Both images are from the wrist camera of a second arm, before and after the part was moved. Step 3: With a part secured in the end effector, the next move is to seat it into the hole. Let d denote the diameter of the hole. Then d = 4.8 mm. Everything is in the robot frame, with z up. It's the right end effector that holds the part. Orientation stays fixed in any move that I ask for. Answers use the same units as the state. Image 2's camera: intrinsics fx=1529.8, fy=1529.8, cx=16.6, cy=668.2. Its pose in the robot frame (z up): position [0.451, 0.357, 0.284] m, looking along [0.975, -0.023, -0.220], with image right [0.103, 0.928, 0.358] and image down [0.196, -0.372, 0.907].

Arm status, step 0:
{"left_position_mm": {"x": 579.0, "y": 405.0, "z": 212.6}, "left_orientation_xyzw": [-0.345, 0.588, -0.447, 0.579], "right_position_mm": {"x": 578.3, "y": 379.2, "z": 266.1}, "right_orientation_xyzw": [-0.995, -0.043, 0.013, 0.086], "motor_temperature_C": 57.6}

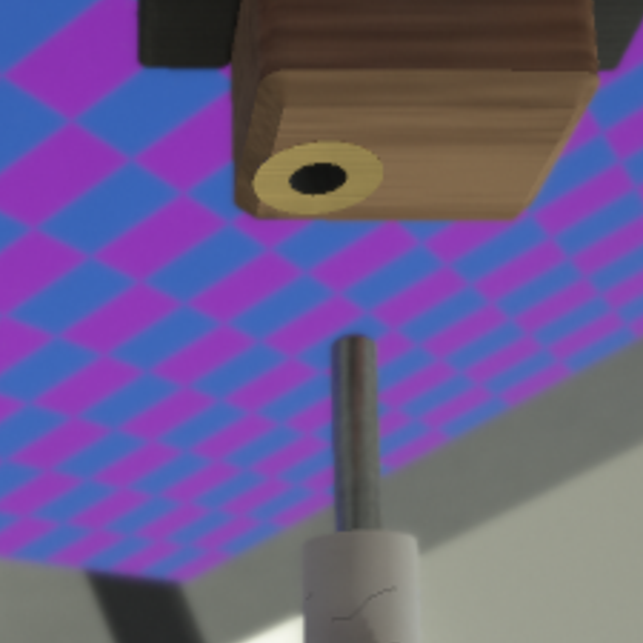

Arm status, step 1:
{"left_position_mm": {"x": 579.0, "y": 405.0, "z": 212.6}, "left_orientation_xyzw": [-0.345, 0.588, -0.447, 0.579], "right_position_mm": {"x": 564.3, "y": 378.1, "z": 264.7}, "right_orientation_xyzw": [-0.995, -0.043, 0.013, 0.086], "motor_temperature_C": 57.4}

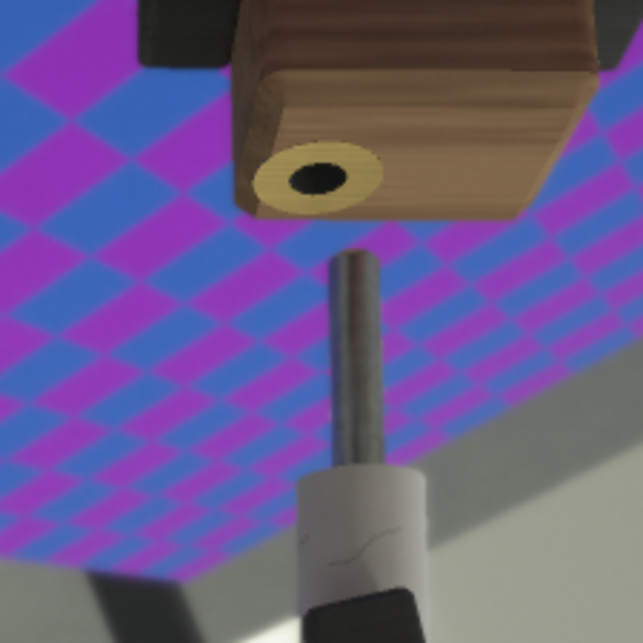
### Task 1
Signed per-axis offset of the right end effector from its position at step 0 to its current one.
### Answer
{"x": -14.0, "y": -1.1, "z": -1.4}
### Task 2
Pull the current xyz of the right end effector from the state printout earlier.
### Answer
{"x": 564.3, "y": 378.1, "z": 264.7}
